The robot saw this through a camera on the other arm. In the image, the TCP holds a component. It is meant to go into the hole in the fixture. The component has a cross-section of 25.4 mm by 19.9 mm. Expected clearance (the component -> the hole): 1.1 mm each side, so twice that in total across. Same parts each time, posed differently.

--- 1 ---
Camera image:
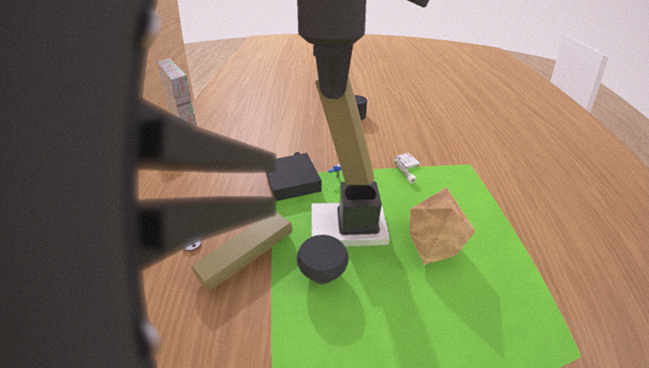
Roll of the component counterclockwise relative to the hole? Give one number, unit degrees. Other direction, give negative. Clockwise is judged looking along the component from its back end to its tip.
-25.5

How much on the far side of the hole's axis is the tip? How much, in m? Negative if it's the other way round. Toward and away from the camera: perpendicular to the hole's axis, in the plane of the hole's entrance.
0.0032

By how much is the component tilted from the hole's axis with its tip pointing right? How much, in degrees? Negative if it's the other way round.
17.1

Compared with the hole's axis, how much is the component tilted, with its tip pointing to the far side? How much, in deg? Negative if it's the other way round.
-6.1
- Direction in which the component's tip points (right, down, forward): [0.28, 0.83, 0.49]

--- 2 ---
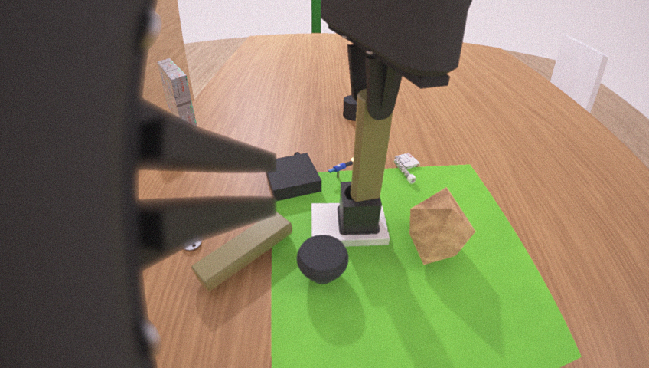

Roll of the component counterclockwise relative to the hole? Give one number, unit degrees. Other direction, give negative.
11.1

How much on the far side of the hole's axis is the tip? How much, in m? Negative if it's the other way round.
-0.0033

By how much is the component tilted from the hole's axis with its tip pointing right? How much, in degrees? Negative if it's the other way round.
-0.6

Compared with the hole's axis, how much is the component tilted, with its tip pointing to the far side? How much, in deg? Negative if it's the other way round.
2.5
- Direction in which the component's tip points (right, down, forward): [0.00, 0.75, 0.67]

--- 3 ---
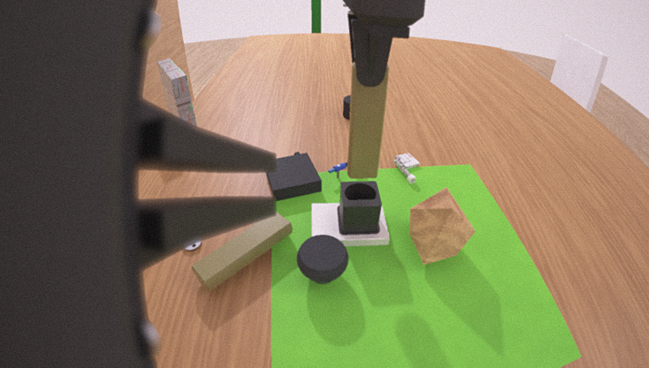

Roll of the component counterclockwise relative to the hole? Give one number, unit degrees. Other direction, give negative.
0.0

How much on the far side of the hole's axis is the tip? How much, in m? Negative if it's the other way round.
0.0000

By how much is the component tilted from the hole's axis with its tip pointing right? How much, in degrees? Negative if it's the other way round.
0.0

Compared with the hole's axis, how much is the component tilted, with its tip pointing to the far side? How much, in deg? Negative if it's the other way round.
0.0
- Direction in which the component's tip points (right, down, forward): [0.00, 0.77, 0.63]

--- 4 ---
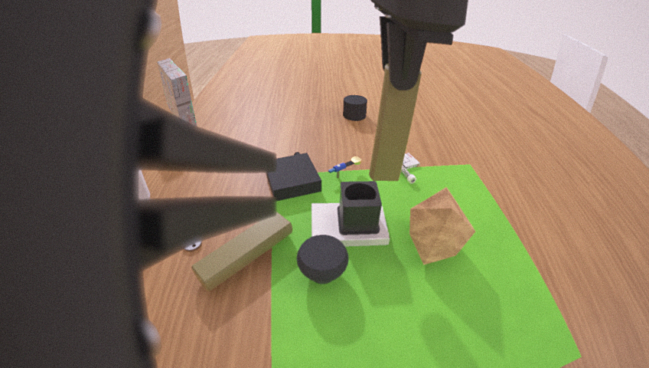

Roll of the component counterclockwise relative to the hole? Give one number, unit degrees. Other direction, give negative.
0.0

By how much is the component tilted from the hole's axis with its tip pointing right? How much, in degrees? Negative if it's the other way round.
-2.8

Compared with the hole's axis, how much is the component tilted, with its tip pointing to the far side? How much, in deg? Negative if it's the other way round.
-0.7
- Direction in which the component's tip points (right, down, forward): [-0.05, 0.78, 0.63]

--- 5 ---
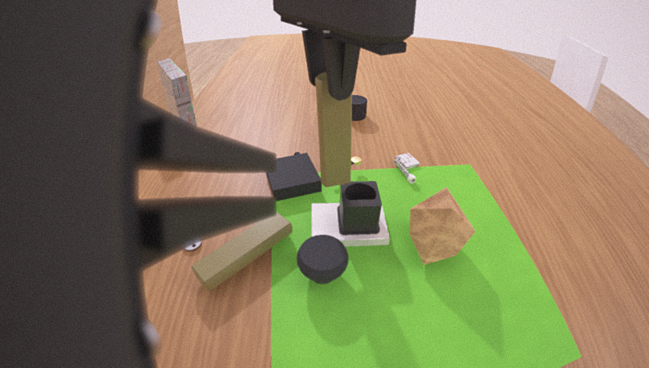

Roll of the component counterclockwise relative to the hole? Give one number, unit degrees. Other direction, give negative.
12.1

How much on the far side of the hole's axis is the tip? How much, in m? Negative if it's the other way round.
0.0028

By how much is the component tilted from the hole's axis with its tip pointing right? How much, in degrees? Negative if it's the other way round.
2.2

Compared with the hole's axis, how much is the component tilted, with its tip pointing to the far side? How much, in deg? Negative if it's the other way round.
0.0
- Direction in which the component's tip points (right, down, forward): [0.04, 0.78, 0.63]

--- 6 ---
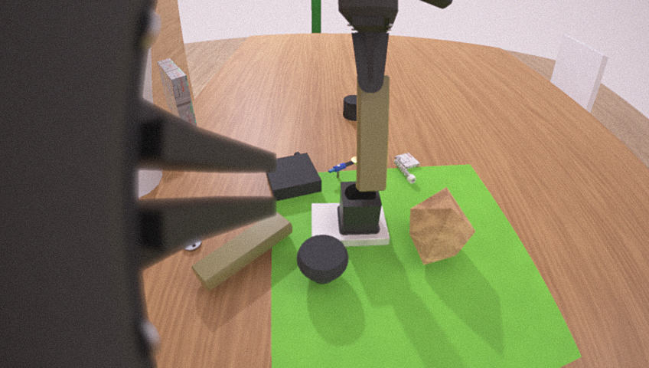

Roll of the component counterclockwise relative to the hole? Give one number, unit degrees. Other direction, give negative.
0.1

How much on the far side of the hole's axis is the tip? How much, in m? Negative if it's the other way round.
-0.0025

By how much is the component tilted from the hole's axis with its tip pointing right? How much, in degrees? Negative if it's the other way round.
4.1

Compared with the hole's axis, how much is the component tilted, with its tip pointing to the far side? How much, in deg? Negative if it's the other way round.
-16.5
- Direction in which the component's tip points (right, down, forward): [0.03, 0.93, 0.38]

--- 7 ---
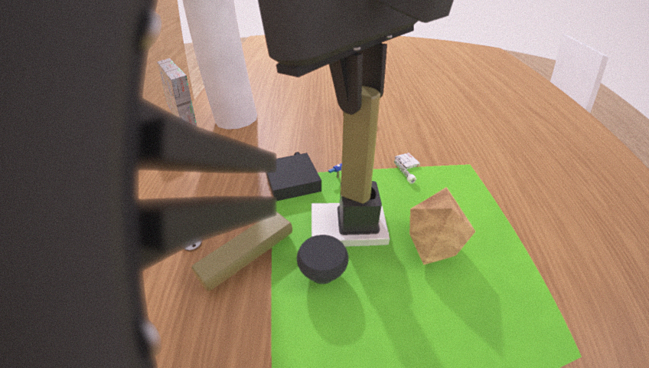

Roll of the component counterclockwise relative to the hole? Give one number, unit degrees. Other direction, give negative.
-32.3

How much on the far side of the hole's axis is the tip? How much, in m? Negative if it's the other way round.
-0.0047

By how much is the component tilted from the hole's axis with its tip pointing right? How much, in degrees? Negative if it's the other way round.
0.3

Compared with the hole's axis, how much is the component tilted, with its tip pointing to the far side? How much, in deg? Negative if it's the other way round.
-2.3
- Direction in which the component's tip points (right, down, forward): [0.00, 0.80, 0.60]

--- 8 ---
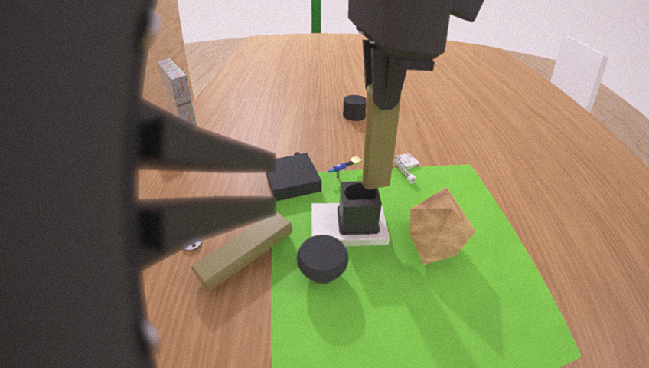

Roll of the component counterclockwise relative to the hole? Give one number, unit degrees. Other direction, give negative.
8.3

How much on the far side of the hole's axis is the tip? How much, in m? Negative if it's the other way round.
0.0149

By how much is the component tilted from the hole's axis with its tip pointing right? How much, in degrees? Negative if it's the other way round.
1.2

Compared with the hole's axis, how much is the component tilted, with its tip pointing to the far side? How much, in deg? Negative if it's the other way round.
3.6
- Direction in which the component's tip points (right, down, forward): [0.04, 0.74, 0.67]
